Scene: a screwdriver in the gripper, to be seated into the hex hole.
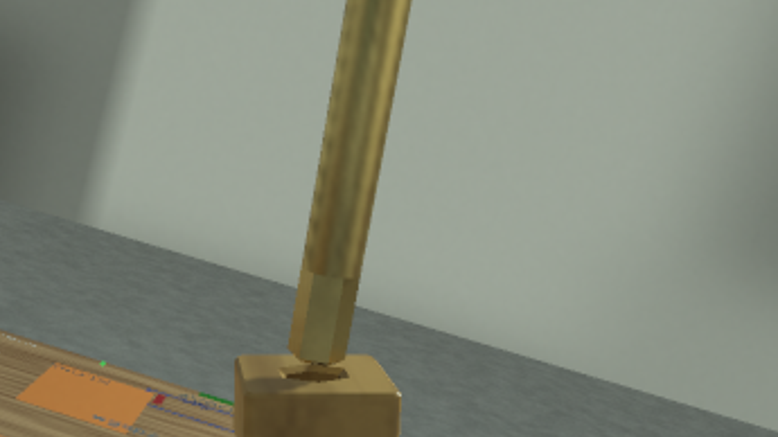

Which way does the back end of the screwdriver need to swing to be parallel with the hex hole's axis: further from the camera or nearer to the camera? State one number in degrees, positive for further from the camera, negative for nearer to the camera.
+5

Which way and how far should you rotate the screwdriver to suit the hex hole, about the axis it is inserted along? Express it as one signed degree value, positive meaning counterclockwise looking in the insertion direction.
-18°

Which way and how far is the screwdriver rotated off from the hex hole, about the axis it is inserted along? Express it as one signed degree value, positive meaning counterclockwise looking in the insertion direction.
+18°

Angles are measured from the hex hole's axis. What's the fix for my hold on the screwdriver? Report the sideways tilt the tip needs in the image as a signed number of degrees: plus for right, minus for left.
8°

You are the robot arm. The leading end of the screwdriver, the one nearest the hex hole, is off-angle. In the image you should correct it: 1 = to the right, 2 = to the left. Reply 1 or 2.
1
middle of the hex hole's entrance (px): (313, 372)
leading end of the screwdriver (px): (315, 357)
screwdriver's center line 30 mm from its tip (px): (364, 80)
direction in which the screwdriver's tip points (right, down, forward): [-0.12, 0.93, 0.34]
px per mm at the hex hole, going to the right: 9.0
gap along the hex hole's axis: 2 mm
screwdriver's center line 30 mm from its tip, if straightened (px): (324, 76)
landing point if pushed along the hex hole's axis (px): (314, 375)
